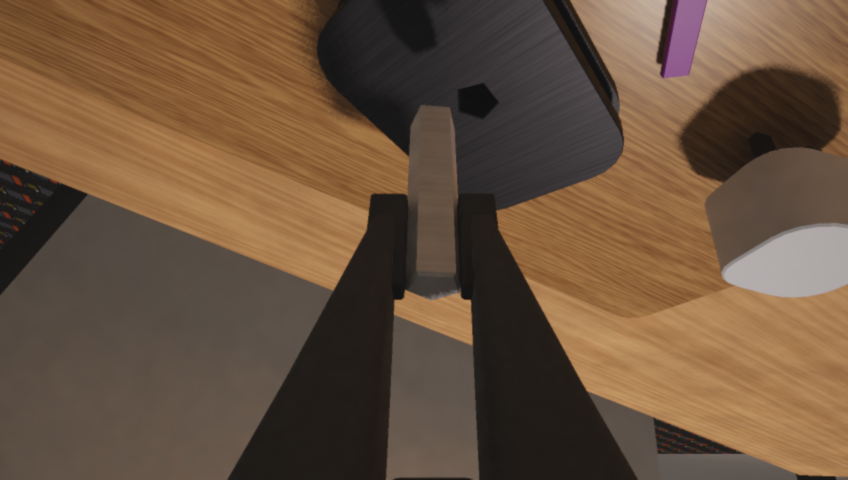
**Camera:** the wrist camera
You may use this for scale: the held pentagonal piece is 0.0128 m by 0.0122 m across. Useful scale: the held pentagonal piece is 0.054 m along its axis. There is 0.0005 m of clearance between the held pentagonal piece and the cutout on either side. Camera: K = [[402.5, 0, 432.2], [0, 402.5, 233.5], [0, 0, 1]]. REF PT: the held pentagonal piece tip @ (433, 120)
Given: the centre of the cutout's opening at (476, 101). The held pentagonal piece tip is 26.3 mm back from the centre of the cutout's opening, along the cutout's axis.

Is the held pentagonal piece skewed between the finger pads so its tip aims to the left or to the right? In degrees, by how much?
0°
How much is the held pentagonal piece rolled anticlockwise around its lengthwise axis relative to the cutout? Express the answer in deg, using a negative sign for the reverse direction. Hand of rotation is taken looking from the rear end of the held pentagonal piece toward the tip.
-29
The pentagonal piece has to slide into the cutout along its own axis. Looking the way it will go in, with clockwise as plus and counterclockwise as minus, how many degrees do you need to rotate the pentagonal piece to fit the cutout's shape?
-29°
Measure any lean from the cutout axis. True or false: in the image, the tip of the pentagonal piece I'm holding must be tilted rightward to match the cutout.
True
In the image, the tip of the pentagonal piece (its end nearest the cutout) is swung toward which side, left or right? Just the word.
left
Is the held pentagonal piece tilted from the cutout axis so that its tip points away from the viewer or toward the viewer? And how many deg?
3° away
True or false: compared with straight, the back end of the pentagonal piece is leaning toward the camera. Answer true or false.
true
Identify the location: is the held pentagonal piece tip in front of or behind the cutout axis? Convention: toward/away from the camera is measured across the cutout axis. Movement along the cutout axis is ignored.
in front
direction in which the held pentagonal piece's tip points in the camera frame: [0.00, -0.81, 0.59]
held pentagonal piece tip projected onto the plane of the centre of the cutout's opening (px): (447, 67)
